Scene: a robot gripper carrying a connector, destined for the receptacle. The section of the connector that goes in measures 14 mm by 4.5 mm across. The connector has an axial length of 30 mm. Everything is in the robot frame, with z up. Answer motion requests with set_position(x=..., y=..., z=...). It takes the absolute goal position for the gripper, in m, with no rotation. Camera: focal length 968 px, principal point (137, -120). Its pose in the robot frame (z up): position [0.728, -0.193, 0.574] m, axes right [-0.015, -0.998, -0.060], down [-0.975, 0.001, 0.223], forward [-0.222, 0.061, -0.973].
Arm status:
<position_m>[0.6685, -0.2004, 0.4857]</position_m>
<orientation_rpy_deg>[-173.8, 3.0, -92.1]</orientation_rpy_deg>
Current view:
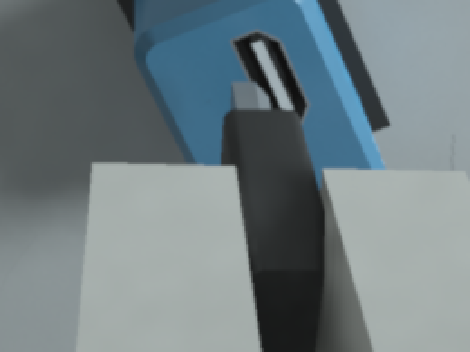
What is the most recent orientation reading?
[-173.8, 3.0, -92.1]
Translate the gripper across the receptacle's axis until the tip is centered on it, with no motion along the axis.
set_position(x=0.6714, y=-0.2044, z=0.4858)
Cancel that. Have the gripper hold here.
set_position(x=0.6685, y=-0.2004, z=0.4857)
